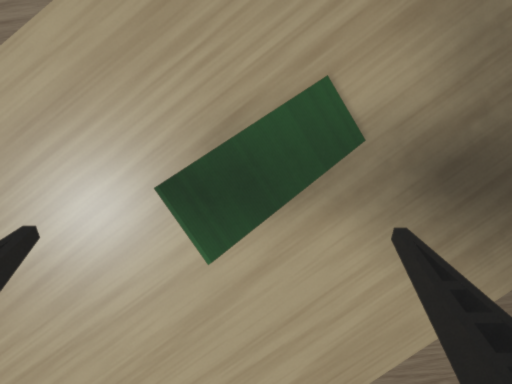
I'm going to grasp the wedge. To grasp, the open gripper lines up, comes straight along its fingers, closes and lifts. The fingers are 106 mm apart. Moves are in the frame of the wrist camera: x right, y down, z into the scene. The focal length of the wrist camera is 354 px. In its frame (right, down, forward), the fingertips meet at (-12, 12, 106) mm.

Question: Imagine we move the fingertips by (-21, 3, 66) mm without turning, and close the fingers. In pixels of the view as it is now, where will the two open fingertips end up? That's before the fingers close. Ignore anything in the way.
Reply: (77, 222) and (296, 223)

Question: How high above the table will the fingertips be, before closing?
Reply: 28 mm

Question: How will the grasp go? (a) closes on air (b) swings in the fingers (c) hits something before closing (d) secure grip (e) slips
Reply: e

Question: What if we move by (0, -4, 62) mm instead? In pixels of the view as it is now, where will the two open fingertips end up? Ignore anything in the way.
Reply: (118, 208) and (342, 209)

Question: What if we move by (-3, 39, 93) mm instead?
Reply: (134, 282) and (323, 282)

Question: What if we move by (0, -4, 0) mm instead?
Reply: (38, 216) and (392, 218)

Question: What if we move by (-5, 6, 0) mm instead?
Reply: (21, 252) and (376, 253)
